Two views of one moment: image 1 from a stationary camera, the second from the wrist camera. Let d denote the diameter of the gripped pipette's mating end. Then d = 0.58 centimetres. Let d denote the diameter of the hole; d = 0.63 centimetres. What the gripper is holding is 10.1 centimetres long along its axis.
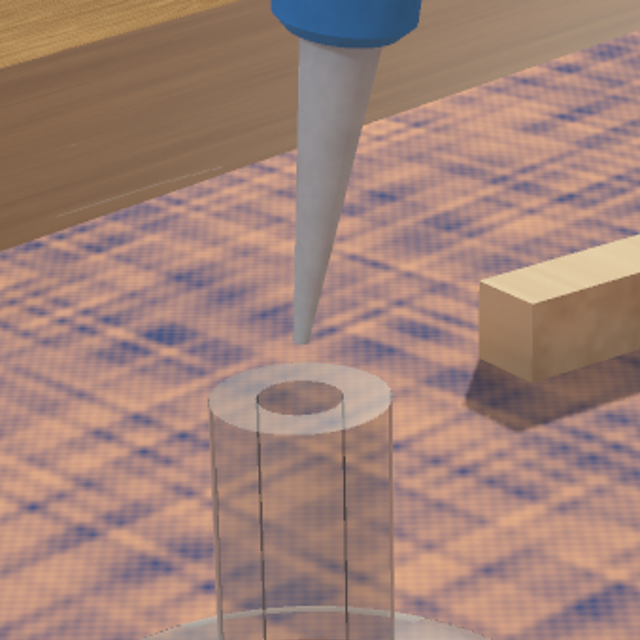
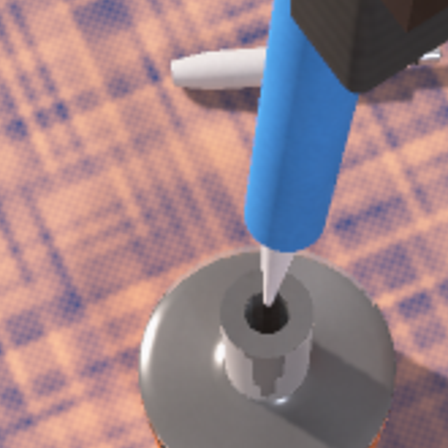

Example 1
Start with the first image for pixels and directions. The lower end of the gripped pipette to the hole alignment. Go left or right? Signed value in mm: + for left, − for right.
0
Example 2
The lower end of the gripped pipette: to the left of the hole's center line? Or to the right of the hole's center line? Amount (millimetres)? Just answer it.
0 mm
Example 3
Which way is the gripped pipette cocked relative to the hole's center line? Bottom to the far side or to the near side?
Far side
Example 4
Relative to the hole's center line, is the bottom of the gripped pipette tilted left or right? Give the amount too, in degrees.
Left, 8 deg
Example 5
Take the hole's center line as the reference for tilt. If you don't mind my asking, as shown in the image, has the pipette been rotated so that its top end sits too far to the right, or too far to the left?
Its top end sits 8° too far to the right.
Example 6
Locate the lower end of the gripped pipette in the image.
(301, 341)
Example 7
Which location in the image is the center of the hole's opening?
(299, 397)
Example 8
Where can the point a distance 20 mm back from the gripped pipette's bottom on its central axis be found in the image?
(336, 72)
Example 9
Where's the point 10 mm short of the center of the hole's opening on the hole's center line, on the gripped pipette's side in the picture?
(296, 266)
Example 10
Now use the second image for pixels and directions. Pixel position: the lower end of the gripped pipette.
(268, 301)
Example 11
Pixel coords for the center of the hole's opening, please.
(267, 312)
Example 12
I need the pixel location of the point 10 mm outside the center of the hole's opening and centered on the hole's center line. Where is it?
(267, 289)
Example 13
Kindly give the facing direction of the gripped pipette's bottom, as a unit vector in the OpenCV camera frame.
[-0.09, 0.33, 0.94]
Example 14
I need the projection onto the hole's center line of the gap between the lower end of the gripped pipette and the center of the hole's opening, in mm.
4 mm
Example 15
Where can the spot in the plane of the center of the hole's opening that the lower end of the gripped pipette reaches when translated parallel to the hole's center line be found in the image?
(268, 311)
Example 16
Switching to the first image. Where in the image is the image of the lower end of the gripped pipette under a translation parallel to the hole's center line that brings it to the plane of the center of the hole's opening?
(302, 398)
